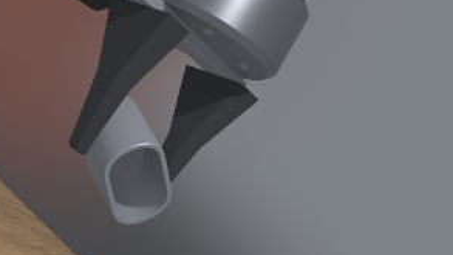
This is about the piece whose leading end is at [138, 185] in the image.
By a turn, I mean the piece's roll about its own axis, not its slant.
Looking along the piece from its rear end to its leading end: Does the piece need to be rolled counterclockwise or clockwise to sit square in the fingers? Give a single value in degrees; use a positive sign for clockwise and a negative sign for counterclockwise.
24
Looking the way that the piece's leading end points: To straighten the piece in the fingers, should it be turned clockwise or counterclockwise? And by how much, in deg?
24° clockwise
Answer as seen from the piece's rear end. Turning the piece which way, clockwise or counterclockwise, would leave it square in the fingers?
Clockwise
